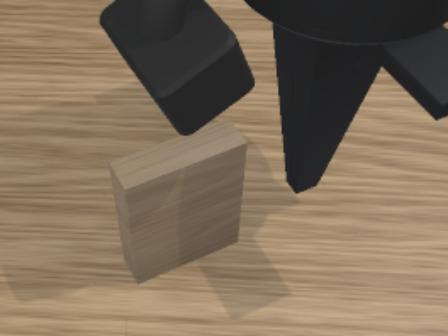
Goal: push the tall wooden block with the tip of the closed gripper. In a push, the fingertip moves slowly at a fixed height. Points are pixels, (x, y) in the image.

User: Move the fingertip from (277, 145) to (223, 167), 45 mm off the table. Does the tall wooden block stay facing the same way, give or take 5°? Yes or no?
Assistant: Yes
